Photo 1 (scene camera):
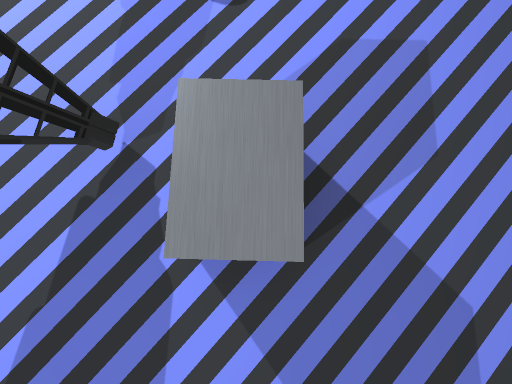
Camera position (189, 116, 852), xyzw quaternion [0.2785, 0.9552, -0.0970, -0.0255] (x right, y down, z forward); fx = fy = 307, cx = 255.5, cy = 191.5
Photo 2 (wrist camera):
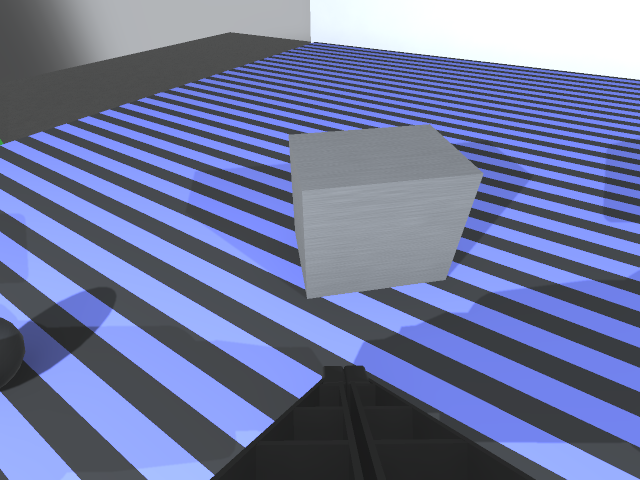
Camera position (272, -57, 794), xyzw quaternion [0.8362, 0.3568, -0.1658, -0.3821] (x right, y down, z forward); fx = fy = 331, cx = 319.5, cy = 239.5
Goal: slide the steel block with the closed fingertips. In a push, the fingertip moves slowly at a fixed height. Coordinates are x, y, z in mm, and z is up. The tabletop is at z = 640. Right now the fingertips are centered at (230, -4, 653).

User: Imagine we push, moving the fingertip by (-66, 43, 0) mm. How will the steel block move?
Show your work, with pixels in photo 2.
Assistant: The push goes from (343, 386) to (312, 260).
In photo 2, it goes mostly up.
The center of mass is at (369, 209). Projected to the push's height, it's at (366, 240).
The push's line passes left of the center of mass.
Pushing up, left of the center of mass, turns it clockwise.
Answer: It slides, and turns clockwise by about 20° (seen from above).

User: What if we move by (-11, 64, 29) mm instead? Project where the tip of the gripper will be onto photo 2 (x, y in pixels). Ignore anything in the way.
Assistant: (417, 253)

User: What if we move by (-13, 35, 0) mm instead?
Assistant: (371, 321)

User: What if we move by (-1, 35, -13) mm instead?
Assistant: (388, 350)

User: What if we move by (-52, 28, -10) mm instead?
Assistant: (310, 297)
